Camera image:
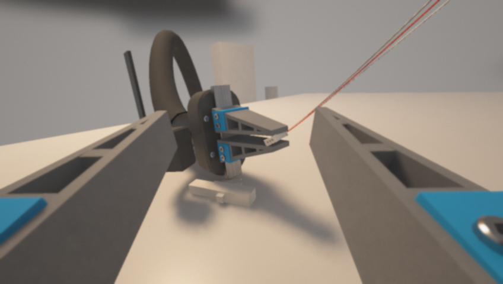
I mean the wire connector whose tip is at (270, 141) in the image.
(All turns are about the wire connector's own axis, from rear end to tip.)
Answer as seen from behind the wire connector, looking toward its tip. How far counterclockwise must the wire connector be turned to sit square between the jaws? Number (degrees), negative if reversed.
+25
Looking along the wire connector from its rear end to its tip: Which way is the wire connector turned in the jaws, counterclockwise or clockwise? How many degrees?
25° clockwise
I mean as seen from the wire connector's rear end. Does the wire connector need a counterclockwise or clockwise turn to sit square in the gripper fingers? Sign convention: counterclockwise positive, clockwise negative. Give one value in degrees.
+25
